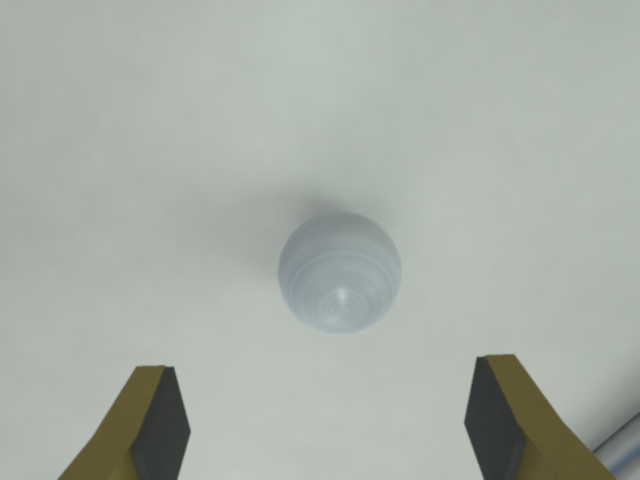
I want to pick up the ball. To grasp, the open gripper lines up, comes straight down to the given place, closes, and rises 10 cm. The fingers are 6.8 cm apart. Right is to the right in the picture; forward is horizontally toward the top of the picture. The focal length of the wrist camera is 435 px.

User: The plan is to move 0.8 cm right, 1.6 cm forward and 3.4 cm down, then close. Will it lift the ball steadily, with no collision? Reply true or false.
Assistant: true

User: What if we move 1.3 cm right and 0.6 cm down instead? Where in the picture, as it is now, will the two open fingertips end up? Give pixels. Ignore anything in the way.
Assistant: (243, 380) and (515, 372)

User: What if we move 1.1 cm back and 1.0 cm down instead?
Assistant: (199, 397) and (451, 389)
